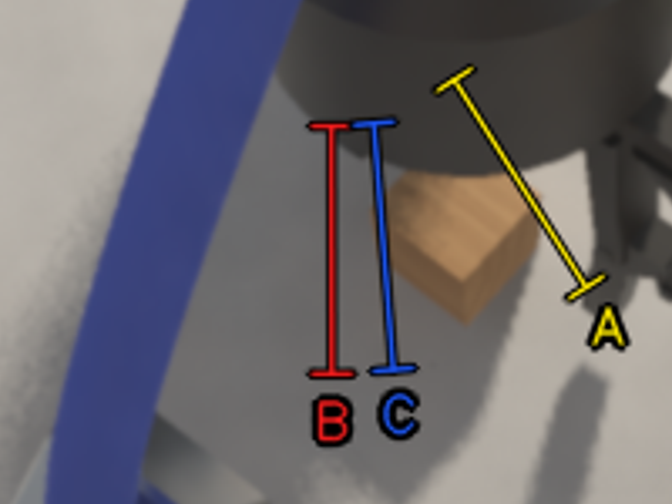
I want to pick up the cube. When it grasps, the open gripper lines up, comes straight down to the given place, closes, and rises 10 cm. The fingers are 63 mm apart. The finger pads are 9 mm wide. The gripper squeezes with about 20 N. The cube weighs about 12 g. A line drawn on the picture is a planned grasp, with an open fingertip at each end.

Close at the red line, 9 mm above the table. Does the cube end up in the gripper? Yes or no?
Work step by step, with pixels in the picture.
Open fingertips: (331, 126) and (332, 373)
Way in: clear.
Between the pads: nothing. They close 6 mm to the side of it.
Answer: No
